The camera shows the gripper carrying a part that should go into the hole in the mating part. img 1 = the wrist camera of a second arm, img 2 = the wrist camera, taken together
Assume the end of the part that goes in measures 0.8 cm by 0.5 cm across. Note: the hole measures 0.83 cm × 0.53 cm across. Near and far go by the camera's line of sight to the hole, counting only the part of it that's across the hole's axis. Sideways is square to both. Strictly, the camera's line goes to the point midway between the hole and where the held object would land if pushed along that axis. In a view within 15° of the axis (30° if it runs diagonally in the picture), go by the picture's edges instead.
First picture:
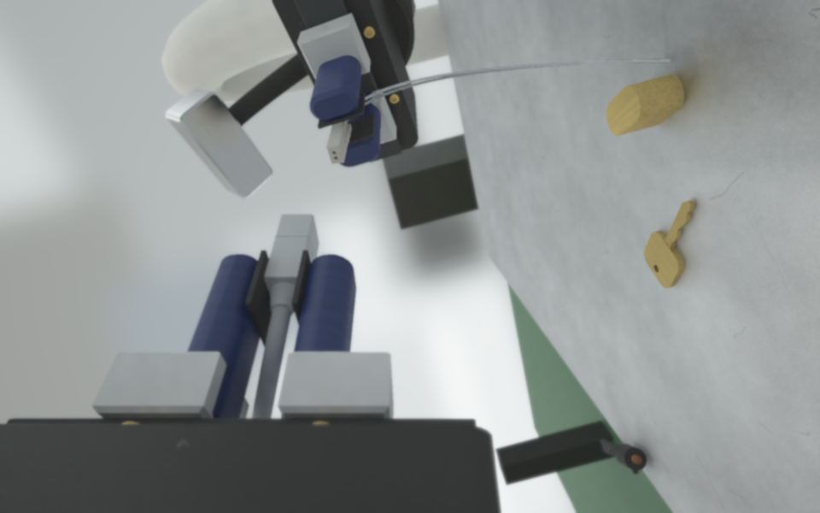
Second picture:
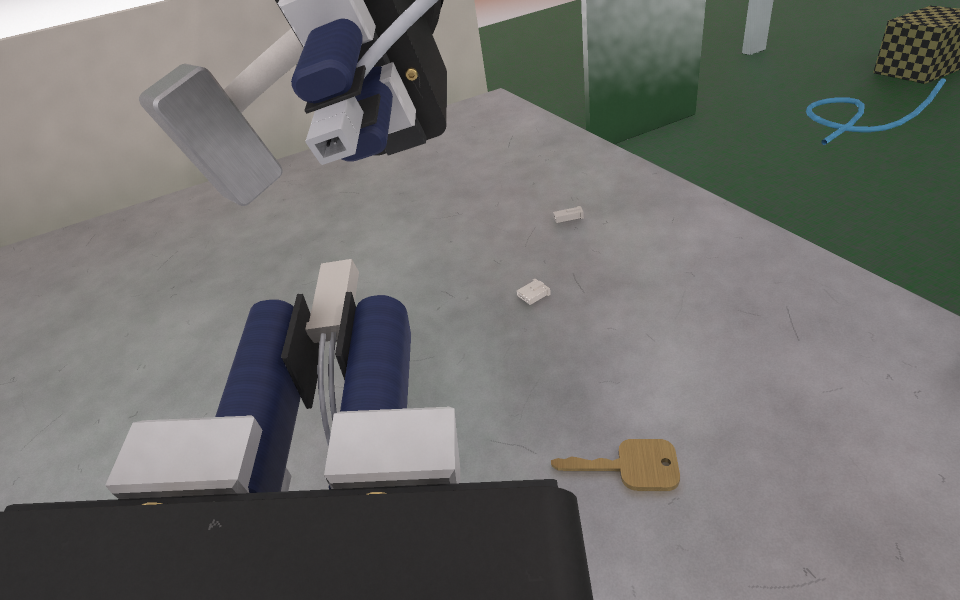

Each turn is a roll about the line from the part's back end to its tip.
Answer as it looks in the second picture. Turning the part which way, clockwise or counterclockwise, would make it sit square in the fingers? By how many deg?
Clockwise, 10°
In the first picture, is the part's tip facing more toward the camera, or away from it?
Toward
